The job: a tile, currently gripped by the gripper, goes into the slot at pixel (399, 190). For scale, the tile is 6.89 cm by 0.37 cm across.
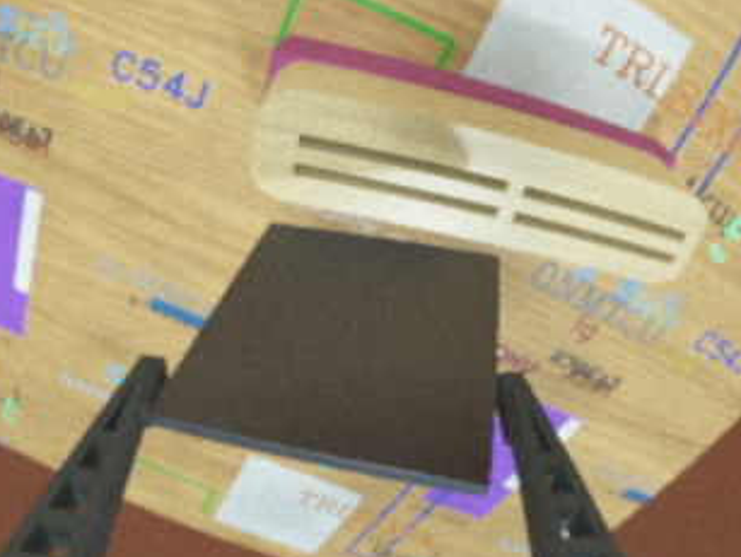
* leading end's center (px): [382, 242]
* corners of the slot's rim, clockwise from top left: [294, 162], [500, 207], [496, 218], [292, 174]
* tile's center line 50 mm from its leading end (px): [346, 351]
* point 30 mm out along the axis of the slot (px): [406, 236]
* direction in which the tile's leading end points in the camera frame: [0.30, -0.58, 0.76]
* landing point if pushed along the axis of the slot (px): [379, 204]

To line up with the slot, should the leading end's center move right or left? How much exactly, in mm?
right, 7.1 mm

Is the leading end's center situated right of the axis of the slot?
no

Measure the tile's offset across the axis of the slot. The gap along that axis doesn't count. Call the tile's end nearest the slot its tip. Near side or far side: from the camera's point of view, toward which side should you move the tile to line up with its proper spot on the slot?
Near side

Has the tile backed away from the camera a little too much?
Yes

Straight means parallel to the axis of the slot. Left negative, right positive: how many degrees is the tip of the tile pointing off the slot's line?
11.6°

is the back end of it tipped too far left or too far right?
left

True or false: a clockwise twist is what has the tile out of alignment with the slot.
False
